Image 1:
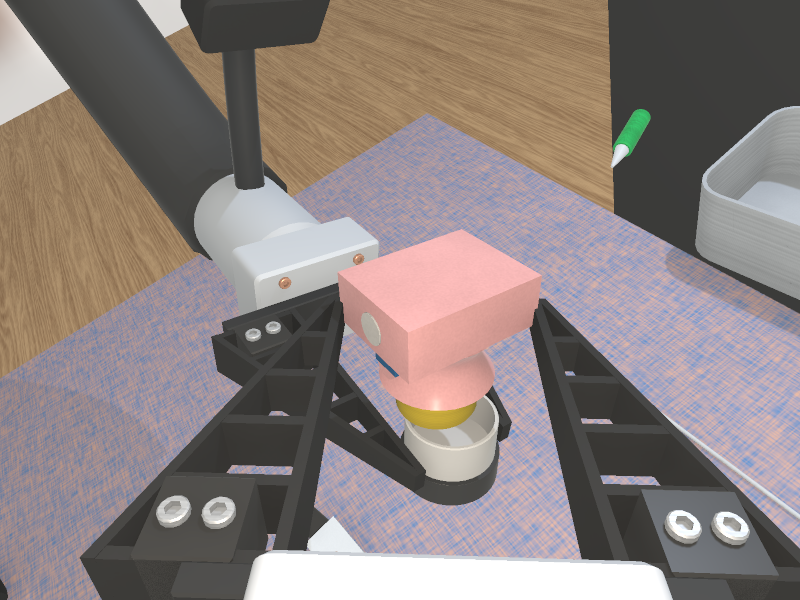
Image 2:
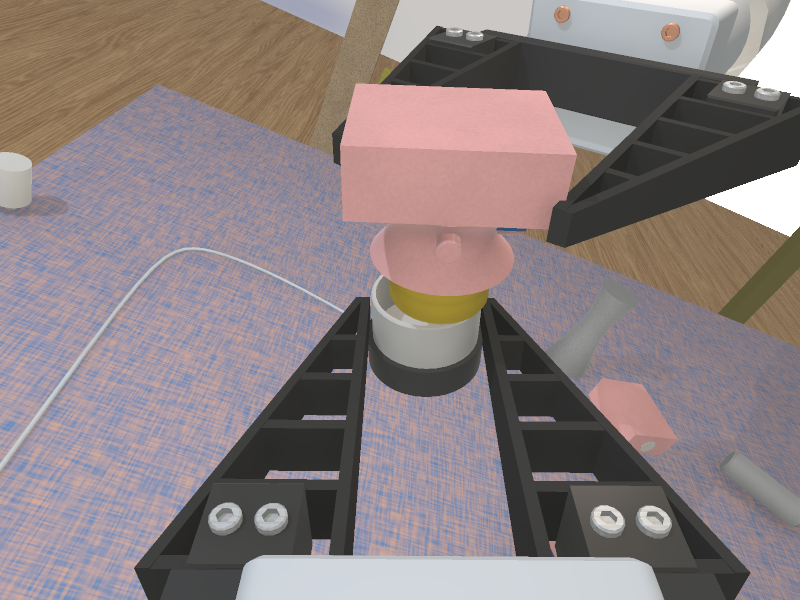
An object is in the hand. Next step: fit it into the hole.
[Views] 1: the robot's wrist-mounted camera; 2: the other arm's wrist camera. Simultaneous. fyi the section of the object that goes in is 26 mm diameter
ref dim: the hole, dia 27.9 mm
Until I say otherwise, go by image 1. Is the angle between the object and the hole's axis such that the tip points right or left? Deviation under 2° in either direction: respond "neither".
neither

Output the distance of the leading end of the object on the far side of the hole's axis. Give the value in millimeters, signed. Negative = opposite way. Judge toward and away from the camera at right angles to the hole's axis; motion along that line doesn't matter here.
1.8

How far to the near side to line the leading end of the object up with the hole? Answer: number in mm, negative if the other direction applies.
1.8

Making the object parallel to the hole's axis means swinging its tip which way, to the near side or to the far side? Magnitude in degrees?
Near side, 1°

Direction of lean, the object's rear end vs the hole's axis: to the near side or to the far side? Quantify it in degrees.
Near side, 1°

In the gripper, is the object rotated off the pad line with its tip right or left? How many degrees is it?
Right, 1°

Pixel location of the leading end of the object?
(436, 401)

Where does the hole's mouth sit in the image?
(451, 413)

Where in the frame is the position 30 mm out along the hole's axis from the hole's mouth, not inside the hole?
(456, 338)

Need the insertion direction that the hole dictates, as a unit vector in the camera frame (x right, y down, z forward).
[0.00, 0.84, 0.54]

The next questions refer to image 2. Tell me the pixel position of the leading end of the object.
(437, 293)

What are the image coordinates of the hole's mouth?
(426, 291)

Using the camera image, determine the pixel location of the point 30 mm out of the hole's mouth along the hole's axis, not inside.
(430, 194)

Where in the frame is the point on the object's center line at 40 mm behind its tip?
(450, 150)

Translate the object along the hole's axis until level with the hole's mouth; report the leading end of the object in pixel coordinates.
(437, 302)

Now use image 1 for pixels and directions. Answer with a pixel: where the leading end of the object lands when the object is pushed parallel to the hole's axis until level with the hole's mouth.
(435, 408)

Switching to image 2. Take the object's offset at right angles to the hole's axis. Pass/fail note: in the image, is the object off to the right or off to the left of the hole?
Off to the right

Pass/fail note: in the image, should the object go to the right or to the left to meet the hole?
To the left
